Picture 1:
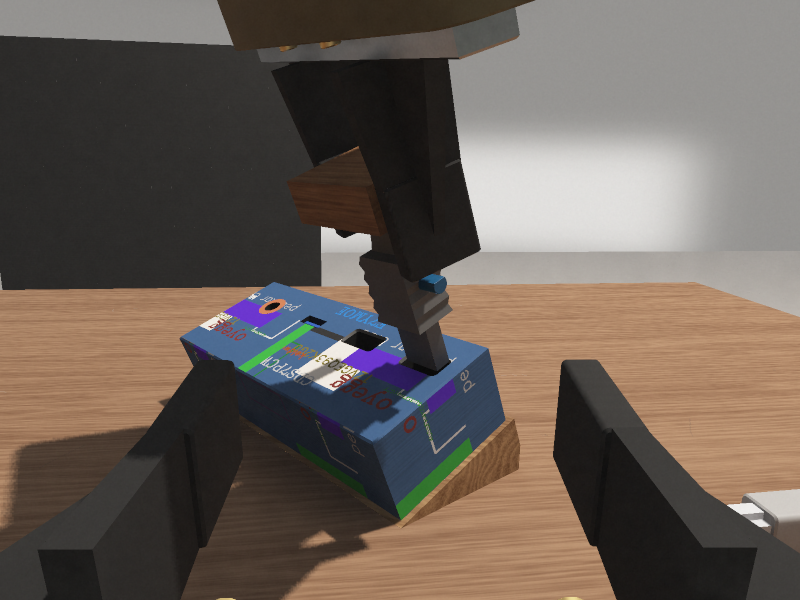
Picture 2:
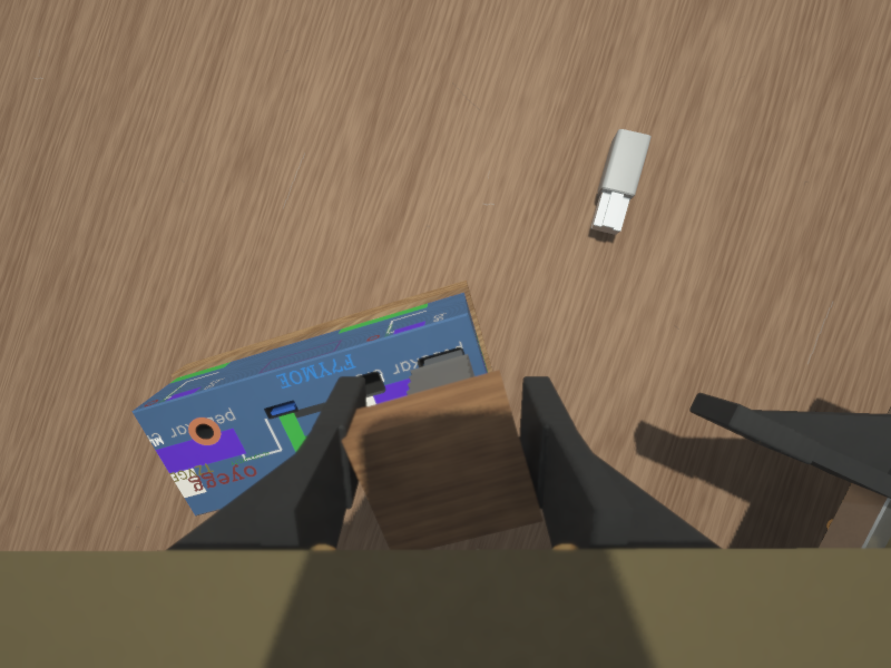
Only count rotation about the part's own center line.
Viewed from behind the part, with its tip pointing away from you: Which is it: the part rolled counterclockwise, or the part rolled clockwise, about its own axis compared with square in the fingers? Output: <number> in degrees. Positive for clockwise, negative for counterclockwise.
-17
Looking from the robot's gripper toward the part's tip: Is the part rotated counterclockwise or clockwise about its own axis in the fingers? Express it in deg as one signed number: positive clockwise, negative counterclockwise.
-17
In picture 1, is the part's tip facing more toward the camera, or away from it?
Away
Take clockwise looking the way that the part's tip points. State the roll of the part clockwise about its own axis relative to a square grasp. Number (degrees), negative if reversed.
-17
